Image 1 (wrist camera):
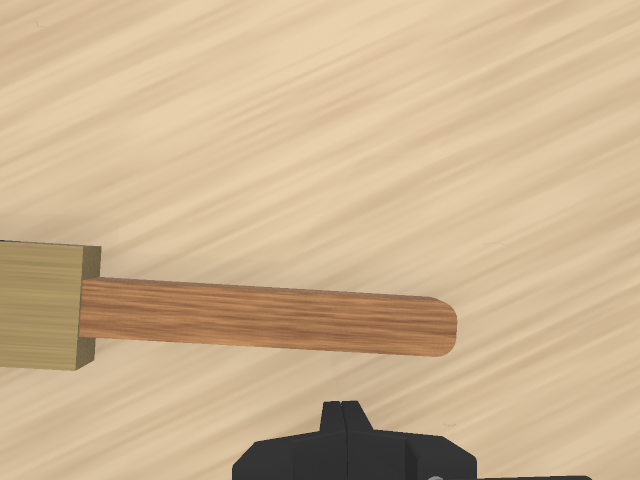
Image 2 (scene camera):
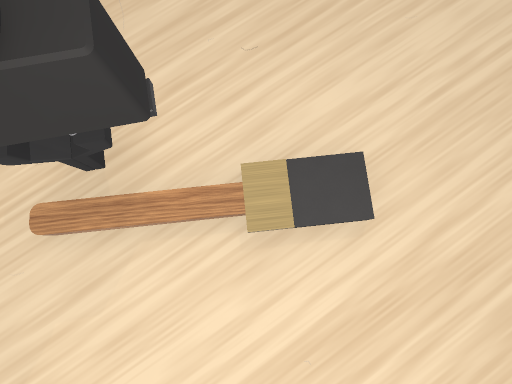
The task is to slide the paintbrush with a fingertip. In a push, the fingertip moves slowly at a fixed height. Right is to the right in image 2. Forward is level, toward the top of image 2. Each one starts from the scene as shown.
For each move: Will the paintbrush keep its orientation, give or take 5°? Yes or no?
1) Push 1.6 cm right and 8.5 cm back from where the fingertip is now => No
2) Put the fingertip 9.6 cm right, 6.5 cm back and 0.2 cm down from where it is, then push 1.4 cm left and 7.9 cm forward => No
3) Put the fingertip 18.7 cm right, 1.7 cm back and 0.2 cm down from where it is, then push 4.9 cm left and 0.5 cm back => Yes
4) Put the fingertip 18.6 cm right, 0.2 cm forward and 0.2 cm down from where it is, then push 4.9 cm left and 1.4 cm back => Yes
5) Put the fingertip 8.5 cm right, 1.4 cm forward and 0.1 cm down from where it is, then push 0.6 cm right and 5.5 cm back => No
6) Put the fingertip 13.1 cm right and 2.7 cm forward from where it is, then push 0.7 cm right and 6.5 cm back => No
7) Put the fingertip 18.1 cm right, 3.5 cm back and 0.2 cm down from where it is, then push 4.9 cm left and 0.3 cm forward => Yes
